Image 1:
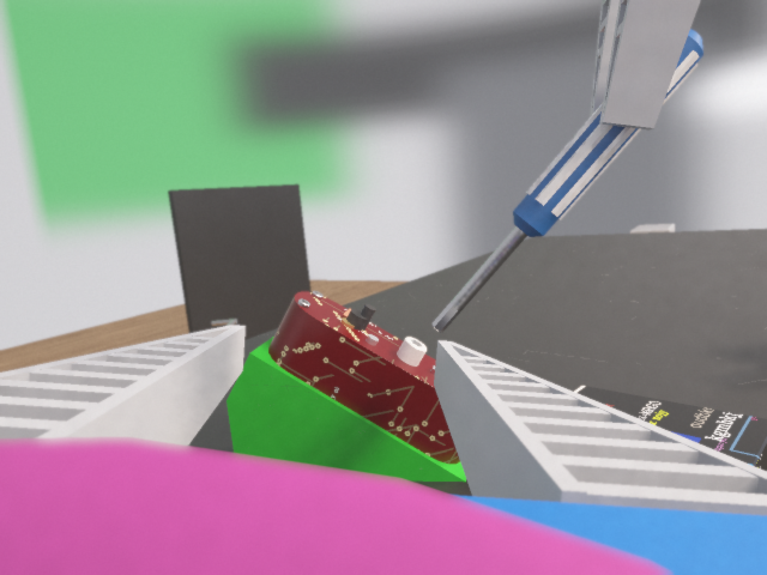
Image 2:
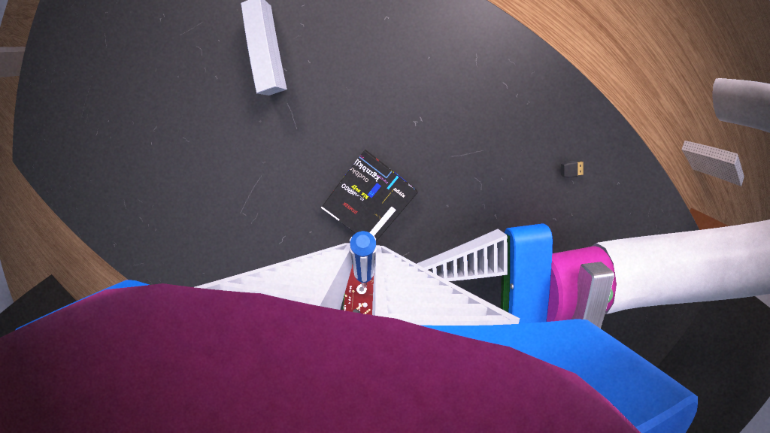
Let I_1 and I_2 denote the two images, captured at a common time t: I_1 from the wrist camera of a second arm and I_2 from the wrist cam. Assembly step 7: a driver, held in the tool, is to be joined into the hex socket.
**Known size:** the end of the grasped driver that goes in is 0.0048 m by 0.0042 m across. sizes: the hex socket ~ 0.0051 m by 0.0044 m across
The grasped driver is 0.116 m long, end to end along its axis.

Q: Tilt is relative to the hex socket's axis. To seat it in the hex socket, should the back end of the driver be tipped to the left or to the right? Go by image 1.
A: left
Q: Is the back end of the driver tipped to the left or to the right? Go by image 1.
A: right
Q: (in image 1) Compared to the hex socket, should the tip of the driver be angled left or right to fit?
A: Right.
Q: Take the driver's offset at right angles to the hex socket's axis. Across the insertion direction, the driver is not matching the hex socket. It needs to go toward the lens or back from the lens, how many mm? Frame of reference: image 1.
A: Back from the lens, 2.1 mm.
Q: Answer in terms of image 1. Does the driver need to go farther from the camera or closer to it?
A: Farther from the camera, by 2.1 mm.
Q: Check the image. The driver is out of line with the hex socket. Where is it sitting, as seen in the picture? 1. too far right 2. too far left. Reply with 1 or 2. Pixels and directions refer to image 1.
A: 1
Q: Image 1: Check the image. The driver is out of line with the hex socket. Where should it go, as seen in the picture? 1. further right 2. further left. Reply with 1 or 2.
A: 2
